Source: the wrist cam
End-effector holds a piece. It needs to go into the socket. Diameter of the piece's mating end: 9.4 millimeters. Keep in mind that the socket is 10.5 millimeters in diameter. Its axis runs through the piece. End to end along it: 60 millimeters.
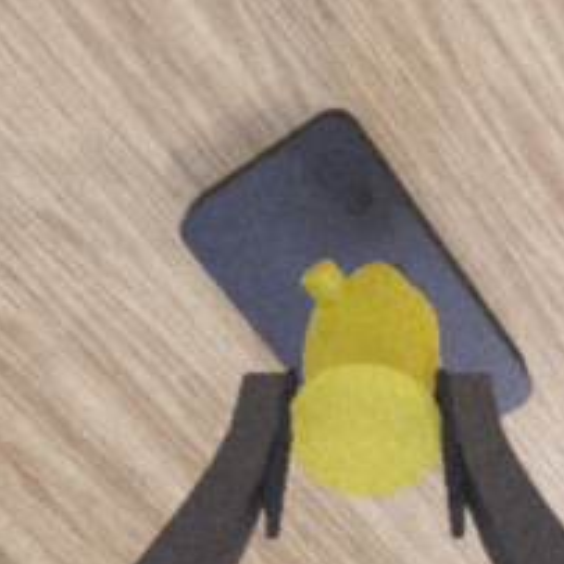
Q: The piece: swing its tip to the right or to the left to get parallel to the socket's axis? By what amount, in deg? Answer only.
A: 2 degrees left
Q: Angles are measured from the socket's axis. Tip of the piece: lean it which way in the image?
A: Left
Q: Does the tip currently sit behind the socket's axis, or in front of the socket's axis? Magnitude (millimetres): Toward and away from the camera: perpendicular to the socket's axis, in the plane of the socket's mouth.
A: 7 mm in front
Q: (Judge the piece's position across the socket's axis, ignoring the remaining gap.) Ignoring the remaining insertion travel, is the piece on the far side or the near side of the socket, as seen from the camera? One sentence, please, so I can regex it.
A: It is on the near side.
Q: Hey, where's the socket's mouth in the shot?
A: [385, 281]
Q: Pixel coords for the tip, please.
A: [378, 281]
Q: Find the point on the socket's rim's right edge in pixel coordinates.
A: [407, 281]
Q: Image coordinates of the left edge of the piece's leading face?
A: [359, 280]
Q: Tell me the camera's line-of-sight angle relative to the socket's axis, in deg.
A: 24
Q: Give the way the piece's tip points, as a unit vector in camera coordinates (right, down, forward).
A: [0.05, -0.39, 0.92]
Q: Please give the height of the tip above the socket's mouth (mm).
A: 15
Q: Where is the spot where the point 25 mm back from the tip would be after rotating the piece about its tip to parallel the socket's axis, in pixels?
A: [378, 333]
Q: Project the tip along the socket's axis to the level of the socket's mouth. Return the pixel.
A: [379, 254]
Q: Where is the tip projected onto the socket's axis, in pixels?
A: [386, 309]
